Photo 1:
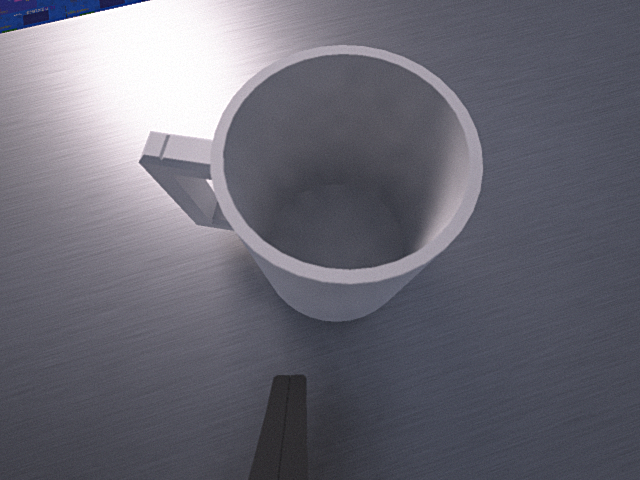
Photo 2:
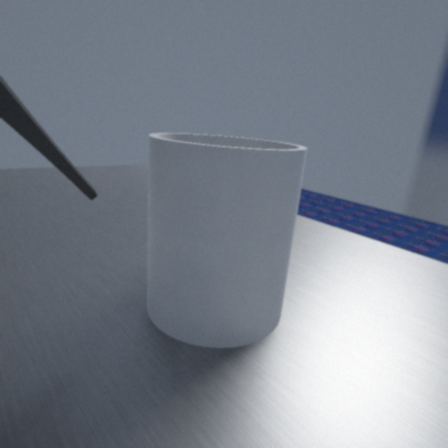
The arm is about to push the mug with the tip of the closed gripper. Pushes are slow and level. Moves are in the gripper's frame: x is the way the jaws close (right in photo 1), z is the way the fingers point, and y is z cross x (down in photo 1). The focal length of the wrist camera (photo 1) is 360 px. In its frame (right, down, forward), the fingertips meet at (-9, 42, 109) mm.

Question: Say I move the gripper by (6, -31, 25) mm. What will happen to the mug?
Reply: It slides along with almost no turn.

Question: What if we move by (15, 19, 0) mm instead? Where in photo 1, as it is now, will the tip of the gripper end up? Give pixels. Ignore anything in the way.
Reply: (341, 424)
